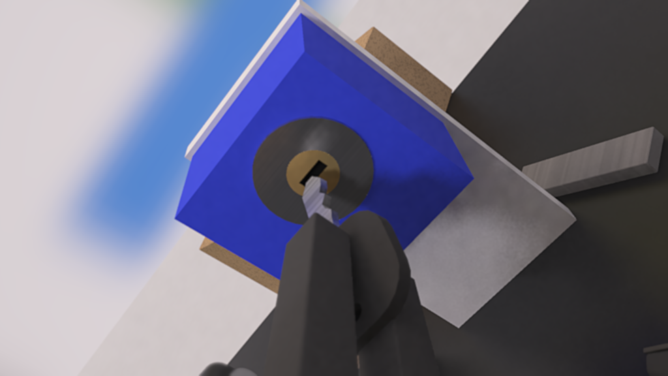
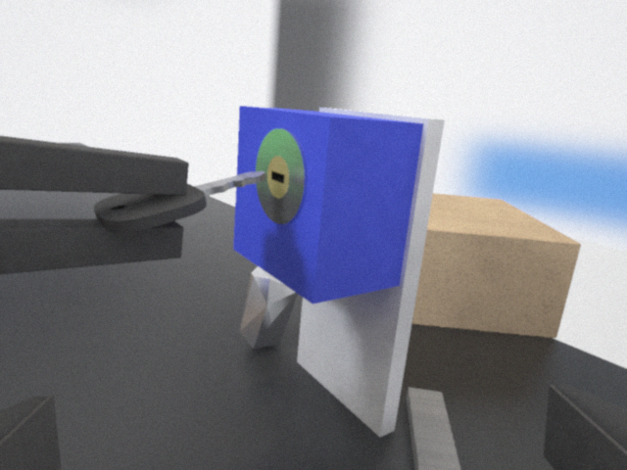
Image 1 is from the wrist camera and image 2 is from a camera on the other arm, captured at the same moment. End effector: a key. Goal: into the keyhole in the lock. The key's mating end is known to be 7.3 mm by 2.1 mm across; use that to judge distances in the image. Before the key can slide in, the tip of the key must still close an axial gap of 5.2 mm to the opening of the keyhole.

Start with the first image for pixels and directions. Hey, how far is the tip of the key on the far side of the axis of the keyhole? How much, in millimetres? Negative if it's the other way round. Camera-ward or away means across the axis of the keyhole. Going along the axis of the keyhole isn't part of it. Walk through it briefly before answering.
The first image: tip at (312, 181), keyhole at (313, 174)
The second image: tip at (264, 175), keyhole at (277, 177)
Let g be the gap along the axis, d the offset away from the first image's camera, and s the offset to the right in the first image
s ≈ -0.4 mm
In the first image it looks 1.7 mm out along the axis: 0.46 g + 0.89 d = 1.7
In the second image it looks 4.3 mm out along the axis: 0.86 g + 0.44 d - 0.26 s = 4.3
Solving: g = 5.3 mm, d = -0.8 mm
So: -0.8
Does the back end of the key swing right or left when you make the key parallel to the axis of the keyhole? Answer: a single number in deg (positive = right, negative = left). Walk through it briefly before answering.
Tip at (312, 181)
30 mm back along its center line: (343, 267)
If it were straight, that would be at (318, 252)
The difference has a component of 23.7 px right
At about 4.98 px/mm, that's 23.7 / 4.98 = 4.8 mm
Its back end leans asin(4.8 / 30) = 9° that way, so its tip points left
So: -9
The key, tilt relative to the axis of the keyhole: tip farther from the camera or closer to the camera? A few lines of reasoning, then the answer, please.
If it were straight, the key would be seen about 28° from end-on
It's seen about 38° from end-on
Its back end leans 38 - 28 = 10° farther from the camera, so its tip points closer to the camera
So: closer
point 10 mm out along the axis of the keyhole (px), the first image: (315, 194)
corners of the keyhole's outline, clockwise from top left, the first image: (318, 159), (327, 165), (308, 188), (298, 182)
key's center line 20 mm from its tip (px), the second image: (203, 191)
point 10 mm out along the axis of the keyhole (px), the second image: (249, 177)
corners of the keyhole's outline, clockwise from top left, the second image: (271, 170), (284, 174), (284, 184), (271, 179)
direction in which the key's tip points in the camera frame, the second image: [0.82, -0.30, 0.49]
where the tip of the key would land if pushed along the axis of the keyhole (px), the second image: (278, 174)
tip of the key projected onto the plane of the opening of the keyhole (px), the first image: (311, 171)
